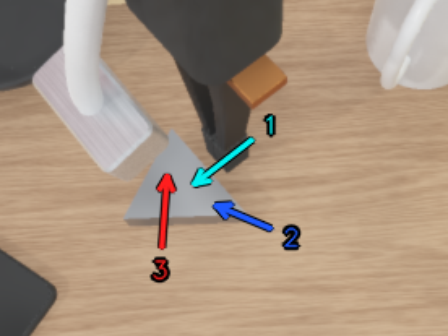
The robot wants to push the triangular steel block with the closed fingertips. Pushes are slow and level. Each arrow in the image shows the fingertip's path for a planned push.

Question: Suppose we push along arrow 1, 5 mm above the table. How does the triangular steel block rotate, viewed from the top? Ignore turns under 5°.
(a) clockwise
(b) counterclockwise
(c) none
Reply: c
